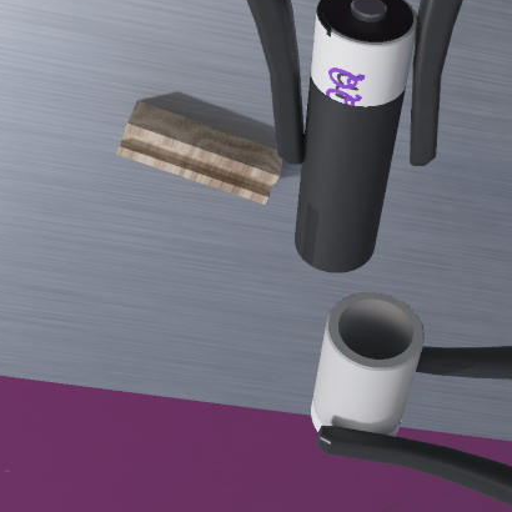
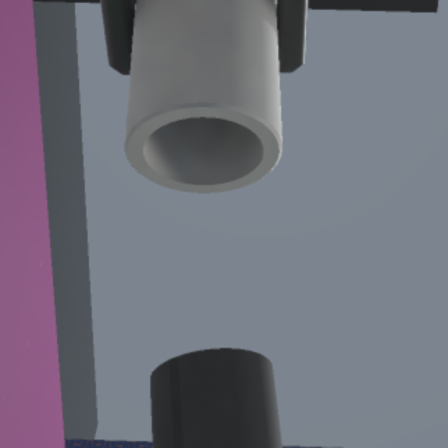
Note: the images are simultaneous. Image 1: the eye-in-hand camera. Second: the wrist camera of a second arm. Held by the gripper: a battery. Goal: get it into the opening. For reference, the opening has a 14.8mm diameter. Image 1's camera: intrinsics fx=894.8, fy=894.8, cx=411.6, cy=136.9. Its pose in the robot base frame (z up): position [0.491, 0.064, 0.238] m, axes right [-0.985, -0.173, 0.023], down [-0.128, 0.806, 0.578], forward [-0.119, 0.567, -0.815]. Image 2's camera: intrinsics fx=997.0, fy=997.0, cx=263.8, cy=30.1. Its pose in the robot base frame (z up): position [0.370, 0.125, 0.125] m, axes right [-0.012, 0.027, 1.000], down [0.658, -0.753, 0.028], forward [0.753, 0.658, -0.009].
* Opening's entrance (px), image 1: [375, 328]
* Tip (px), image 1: [334, 242]
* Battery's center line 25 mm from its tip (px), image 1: [349, 141]
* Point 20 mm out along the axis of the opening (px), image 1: [392, 257]
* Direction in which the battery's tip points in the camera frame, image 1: [-0.15, 0.72, 0.68]
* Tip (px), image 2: [211, 370]
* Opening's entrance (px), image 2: [203, 152]
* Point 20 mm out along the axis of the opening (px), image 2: [201, 304]
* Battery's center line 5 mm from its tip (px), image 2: [214, 414]
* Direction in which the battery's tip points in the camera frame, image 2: [-0.11, -0.76, 0.63]
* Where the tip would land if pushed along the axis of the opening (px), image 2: [213, 199]
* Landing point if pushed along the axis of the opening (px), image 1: [320, 326]
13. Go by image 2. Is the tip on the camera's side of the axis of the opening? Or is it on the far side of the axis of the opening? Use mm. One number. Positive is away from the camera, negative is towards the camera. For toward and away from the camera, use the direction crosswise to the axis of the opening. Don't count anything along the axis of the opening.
10.8
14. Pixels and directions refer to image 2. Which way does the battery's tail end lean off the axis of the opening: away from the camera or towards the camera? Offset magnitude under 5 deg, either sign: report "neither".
neither
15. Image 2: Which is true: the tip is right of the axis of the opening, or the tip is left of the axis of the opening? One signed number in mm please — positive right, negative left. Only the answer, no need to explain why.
1.2
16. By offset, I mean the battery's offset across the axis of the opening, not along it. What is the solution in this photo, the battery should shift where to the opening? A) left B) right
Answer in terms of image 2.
A
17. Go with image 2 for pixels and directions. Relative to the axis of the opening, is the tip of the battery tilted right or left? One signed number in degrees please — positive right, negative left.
-5.0
